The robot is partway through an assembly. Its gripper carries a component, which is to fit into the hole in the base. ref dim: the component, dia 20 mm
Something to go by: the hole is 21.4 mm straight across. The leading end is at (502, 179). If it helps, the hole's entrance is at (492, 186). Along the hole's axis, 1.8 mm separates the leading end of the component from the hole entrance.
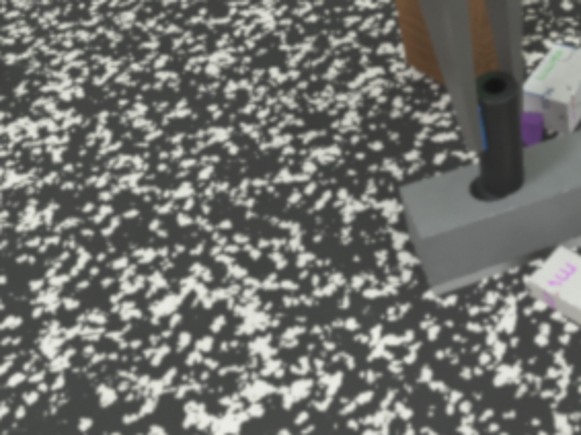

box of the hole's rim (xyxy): [468, 171, 515, 201]
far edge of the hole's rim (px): (489, 171)
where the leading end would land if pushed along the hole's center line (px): (503, 182)
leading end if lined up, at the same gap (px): (491, 183)
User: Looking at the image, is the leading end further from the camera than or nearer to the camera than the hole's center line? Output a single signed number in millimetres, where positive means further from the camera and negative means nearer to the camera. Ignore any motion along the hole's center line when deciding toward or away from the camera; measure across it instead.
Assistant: 1.2
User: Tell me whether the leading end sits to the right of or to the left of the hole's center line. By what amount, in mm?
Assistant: 5.1 mm right
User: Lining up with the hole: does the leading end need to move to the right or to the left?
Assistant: left
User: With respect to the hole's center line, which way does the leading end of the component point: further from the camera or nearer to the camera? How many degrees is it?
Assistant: 9.1° further
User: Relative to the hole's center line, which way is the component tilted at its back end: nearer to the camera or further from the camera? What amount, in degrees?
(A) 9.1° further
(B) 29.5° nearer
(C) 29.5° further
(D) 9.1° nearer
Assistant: D
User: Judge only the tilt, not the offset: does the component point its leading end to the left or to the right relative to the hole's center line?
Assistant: left
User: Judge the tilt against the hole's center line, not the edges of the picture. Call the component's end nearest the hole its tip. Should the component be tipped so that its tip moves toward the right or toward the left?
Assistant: Its tip should move toward the right.
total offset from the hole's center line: 5.2 mm
